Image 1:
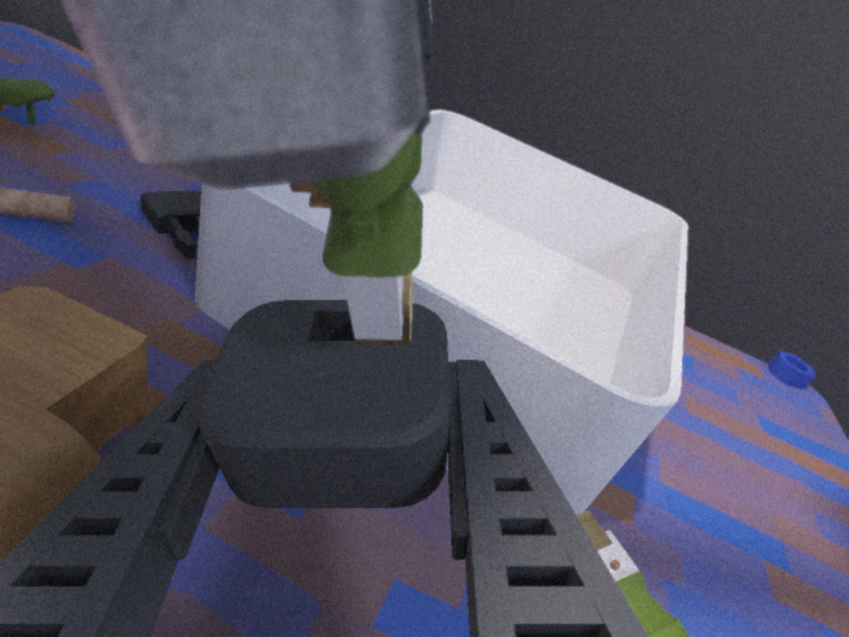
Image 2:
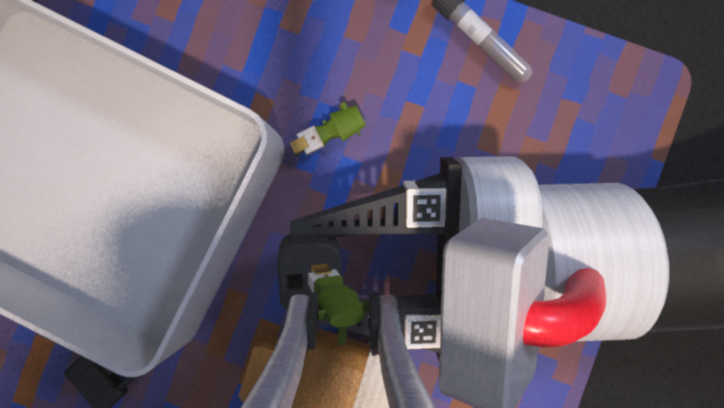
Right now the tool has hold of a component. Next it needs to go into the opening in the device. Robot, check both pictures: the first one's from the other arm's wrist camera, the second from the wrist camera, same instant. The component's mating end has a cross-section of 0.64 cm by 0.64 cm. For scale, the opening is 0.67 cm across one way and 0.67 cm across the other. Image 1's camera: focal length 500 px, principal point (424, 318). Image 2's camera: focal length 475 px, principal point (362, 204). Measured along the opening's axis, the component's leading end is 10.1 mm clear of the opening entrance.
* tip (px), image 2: (319, 271)
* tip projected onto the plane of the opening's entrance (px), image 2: (318, 261)
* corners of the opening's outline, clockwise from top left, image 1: (316, 310), (359, 310), (355, 340), (308, 340)
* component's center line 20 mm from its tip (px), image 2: (331, 292)
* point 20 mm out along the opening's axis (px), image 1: (315, 203)
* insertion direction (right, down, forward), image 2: [-0.10, -0.28, 0.95]

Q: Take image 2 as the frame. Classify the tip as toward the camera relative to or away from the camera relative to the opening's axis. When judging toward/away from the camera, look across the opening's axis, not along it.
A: toward
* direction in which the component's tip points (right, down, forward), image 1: [0.00, 0.58, 0.81]
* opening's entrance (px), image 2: (294, 281)
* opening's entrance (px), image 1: (335, 324)
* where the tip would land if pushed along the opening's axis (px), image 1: (389, 379)
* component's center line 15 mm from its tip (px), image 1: (375, 232)
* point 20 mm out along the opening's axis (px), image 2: (292, 303)
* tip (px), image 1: (385, 323)

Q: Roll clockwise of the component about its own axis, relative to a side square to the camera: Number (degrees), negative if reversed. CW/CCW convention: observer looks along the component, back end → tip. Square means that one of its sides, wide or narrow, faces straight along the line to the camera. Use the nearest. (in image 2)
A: 27

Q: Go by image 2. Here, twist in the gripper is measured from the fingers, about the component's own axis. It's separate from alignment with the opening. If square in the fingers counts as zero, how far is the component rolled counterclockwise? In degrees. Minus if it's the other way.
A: 0

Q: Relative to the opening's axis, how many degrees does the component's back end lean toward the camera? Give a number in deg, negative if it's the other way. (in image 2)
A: 1

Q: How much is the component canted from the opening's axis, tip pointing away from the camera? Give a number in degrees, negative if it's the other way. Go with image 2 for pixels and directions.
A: 1
